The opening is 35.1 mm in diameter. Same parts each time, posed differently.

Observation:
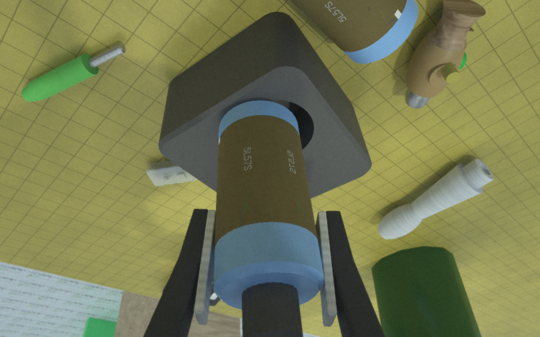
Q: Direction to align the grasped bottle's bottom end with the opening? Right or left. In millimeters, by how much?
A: right, 5 mm

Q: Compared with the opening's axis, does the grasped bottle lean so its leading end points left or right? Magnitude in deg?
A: 0°

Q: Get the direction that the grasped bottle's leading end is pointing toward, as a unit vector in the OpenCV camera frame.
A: [-0.06, -0.74, 0.67]

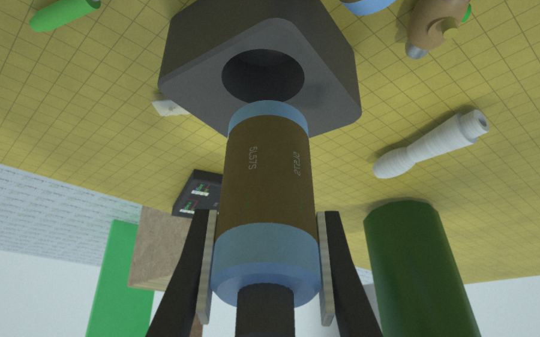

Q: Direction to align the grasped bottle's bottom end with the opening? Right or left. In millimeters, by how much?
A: left, 3 mm

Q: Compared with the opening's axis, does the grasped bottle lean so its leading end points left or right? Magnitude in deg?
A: 0°

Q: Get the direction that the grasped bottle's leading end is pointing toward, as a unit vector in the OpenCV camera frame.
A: [0.01, -0.75, 0.67]

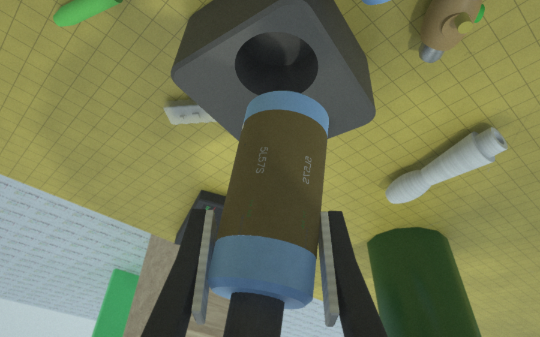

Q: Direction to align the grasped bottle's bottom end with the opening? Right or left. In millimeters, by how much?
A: left, 6 mm

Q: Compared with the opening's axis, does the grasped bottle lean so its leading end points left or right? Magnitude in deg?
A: right, 5°

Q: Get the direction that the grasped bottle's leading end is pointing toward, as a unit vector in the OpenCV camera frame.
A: [0.16, -0.85, 0.50]

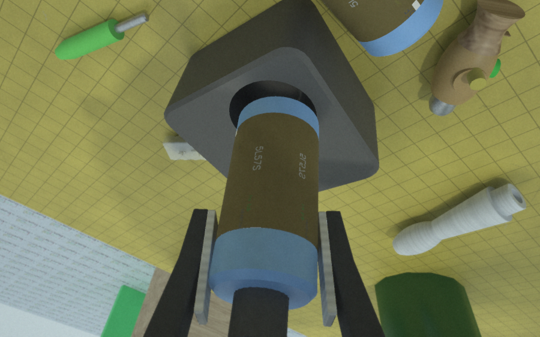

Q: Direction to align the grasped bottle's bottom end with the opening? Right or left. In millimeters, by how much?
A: left, 3 mm

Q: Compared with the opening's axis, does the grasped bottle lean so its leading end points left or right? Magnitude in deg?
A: left, 3°

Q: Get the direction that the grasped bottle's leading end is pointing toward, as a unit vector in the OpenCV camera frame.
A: [0.09, -0.79, 0.61]

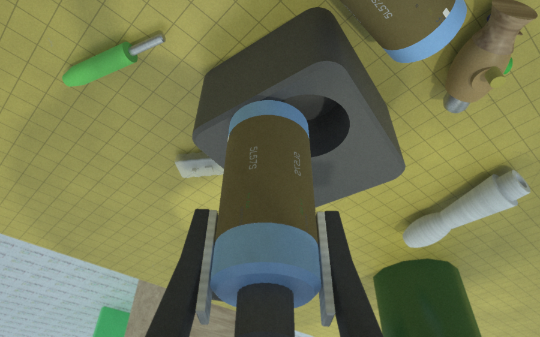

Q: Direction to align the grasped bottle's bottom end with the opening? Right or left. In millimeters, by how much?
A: right, 15 mm

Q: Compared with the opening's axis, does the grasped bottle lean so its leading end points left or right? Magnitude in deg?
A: 0°

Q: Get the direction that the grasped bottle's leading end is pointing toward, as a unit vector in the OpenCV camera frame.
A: [0.02, -0.75, 0.67]
